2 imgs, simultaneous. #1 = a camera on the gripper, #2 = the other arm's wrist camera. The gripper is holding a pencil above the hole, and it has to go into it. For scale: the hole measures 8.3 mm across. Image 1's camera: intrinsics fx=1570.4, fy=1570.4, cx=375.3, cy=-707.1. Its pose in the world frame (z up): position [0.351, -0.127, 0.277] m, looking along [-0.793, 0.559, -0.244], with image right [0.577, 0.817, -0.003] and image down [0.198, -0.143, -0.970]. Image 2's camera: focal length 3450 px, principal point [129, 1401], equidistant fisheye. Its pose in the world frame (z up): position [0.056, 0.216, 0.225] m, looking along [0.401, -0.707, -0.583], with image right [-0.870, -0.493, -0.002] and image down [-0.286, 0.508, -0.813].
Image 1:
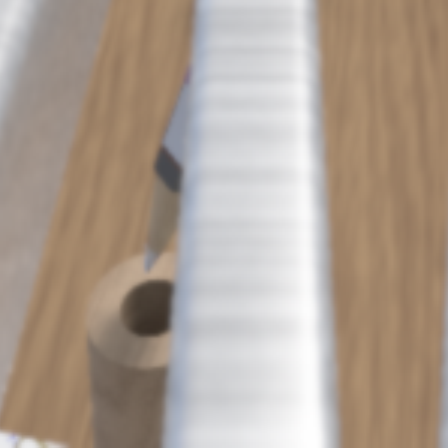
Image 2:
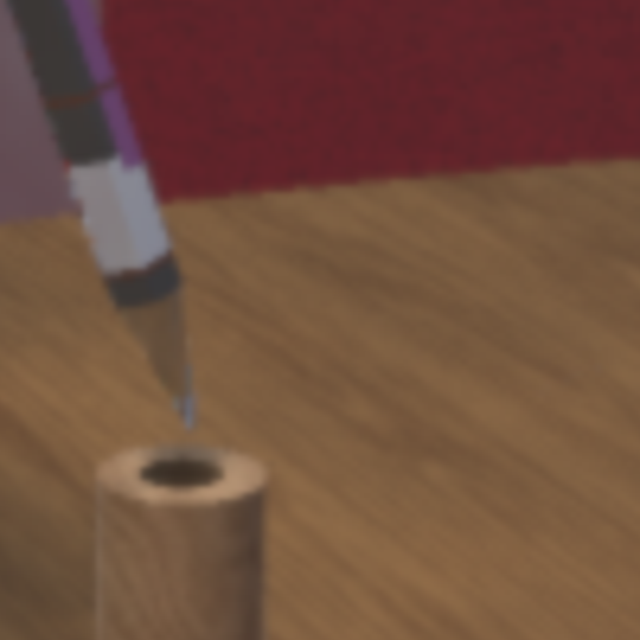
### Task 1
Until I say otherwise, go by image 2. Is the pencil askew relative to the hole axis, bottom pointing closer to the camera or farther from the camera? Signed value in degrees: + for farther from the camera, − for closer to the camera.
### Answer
8
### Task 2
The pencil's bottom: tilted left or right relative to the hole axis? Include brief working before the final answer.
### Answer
Bottom at [193, 429]
30 mm back along its center line: [100, 154]
If it were straight, that would be at [195, 127]
The difference has a component of 94.0 px left
At about 10.95 px/mm, that's 94.0 / 10.95 = 8.6 mm
Its upper end leans asin(8.6 / 30) = 17° that way, so its bottom points right
=> Right
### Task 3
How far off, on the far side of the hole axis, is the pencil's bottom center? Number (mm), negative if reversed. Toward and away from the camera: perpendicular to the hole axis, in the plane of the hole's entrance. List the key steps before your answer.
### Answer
Image 2: bottom at [193, 429], hole at [181, 473]
Image 1: bottom at [146, 269], hole at [153, 307]
Let g be the gap along the axis, d the offset away from image 2's camera, and s the offset to the right in image 2
s ≈ 1.1 mm
In image 2 it looks 4.3 mm out along the axis: 0.94 g + 0.35 d = 4.3
In image 1 it looks 4.0 mm out along the axis: 0.69 g - 0.58 d + 0.43 s = 4.0
Solving: g = 4.7 mm, d = -0.4 mm
=> -0.4
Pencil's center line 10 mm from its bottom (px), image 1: [170, 206]
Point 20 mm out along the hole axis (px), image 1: [147, 172]
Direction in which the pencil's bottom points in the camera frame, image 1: [-0.32, 0.92, 0.23]
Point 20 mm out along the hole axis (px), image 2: [182, 276]
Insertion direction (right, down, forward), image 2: [0.00, 0.81, 0.58]
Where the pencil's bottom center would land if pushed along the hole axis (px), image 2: [192, 475]
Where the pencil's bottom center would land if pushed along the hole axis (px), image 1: [148, 301]
